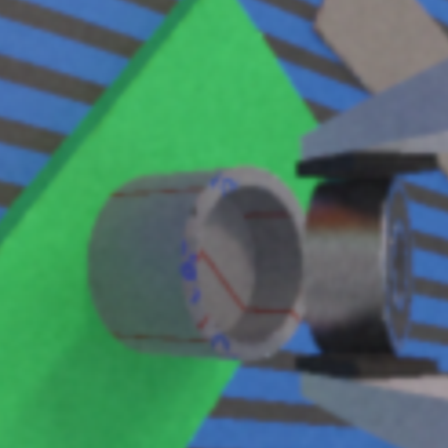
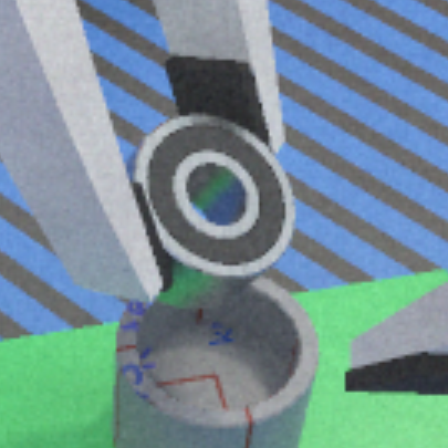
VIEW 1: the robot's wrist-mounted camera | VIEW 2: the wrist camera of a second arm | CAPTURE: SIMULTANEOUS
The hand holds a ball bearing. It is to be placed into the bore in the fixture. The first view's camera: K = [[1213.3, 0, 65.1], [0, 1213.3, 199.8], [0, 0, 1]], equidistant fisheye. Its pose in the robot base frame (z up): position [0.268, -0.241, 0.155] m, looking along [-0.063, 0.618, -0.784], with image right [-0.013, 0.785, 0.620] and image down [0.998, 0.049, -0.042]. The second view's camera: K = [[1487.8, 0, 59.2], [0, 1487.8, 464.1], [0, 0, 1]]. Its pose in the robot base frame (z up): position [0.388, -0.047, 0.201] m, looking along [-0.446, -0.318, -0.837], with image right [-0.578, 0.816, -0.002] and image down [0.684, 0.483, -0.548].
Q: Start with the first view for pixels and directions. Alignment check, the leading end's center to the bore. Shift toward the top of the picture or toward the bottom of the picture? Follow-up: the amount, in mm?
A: 0 mm
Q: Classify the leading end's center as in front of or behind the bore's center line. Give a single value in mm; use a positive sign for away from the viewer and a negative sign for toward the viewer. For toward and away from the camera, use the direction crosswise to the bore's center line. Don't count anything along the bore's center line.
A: -7
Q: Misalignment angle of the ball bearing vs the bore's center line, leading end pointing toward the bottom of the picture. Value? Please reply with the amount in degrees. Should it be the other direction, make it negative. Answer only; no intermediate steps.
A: 0
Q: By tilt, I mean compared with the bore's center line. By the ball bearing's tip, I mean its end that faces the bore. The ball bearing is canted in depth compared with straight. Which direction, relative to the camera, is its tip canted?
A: Toward the camera
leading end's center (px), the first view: x=324, y=266
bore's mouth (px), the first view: x=253, y=263
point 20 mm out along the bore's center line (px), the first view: x=357, y=263
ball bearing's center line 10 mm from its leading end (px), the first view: x=396, y=265
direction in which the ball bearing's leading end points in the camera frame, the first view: [-0.90, 0.03, 0.43]
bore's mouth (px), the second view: x=217, y=342
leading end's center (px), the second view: x=181, y=229
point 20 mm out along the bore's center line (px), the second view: x=230, y=250
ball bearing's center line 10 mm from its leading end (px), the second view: x=215, y=196
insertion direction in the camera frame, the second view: [0.00, 0.55, 0.84]
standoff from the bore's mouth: 20 mm
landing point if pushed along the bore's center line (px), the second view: x=172, y=321
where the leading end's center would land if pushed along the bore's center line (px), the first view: x=219, y=266
